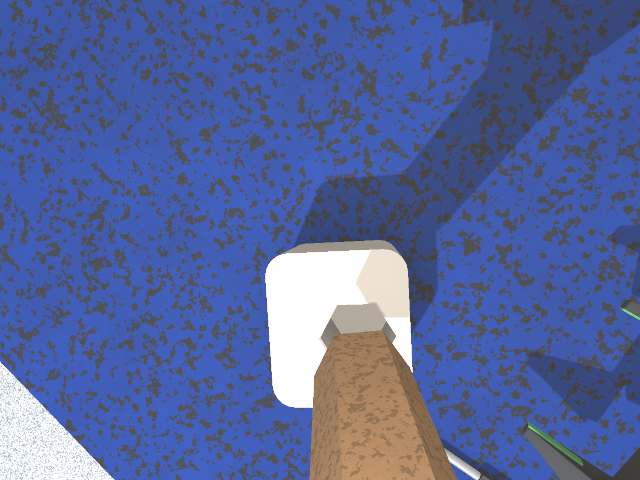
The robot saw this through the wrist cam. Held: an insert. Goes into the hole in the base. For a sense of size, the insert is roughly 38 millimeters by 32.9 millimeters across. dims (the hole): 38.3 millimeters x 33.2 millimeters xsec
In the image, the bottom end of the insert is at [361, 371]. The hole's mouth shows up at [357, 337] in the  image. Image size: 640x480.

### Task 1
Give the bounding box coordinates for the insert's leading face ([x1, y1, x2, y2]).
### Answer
[316, 330, 406, 409]

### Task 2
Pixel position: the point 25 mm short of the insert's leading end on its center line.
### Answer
[368, 408]

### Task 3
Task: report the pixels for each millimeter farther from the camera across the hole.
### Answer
1.9

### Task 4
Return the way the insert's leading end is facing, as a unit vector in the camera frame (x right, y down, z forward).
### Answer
[0.01, -0.18, 0.98]

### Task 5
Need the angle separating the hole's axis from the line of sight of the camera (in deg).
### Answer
17.5

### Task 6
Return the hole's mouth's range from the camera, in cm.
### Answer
21.2 cm

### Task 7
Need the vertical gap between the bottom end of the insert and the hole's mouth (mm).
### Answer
43.2

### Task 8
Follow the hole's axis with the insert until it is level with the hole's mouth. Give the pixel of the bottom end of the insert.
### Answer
[362, 337]

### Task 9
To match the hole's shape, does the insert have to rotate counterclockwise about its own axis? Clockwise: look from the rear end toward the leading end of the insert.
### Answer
no

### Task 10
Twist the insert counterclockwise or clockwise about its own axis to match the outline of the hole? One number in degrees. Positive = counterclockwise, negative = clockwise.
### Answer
-2.2

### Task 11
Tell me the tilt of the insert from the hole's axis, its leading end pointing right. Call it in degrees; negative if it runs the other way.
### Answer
-6.2

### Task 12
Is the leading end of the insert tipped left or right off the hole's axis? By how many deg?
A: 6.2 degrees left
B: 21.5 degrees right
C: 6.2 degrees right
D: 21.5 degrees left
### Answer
A

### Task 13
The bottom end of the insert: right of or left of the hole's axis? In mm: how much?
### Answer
2.4 mm right

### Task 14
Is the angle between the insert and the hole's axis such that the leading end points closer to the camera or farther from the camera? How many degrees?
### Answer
6.3 degrees closer

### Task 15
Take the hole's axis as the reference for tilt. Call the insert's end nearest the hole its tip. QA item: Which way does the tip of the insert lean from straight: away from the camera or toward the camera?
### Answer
The tip leans 6.3° toward the camera.
